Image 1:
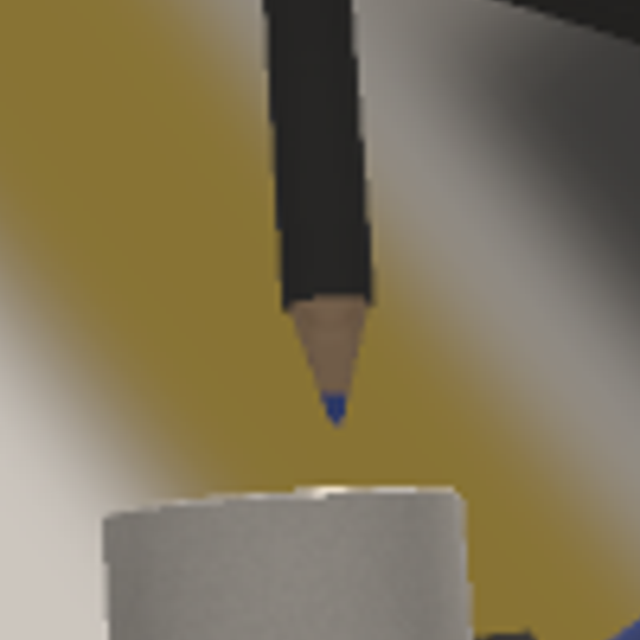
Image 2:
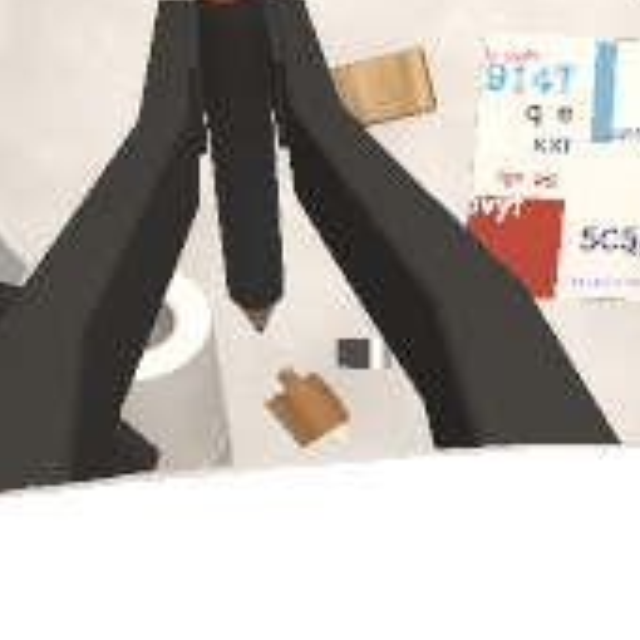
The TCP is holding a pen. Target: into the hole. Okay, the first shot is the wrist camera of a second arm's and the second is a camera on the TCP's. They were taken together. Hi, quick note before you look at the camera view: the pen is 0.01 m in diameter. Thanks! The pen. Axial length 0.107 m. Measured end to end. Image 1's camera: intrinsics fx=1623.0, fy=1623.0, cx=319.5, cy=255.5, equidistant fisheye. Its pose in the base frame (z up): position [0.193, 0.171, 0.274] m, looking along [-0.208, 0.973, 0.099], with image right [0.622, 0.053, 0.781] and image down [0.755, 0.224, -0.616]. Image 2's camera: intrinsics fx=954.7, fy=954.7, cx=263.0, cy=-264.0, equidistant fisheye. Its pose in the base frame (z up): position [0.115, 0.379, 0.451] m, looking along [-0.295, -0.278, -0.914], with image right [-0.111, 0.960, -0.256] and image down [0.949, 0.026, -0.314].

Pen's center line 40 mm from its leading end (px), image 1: [312, 63]
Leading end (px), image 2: [260, 332]
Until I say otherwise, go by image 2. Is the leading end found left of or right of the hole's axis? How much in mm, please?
Right, 23.4 mm
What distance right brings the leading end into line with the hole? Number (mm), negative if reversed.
-23.4
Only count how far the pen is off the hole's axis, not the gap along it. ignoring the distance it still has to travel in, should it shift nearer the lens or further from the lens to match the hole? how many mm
further from the lens, 16.2 mm
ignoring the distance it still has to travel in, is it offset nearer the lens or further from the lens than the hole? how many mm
nearer the lens, 16.2 mm
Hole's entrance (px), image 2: [133, 318]
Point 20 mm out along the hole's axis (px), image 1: [268, 281]
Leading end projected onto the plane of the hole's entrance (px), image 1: [343, 523]
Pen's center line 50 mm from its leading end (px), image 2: [241, 131]
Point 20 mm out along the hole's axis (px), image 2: [118, 254]
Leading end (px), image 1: [336, 424]
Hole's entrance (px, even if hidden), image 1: [281, 506]
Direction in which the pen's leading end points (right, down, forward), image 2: [0.05, 0.96, 0.28]
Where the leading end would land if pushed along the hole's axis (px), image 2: [263, 363]
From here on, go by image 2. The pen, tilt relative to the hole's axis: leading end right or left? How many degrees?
0 deg
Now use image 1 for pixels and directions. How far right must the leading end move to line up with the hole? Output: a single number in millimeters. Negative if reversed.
-5.7
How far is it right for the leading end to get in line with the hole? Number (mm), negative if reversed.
-5.7
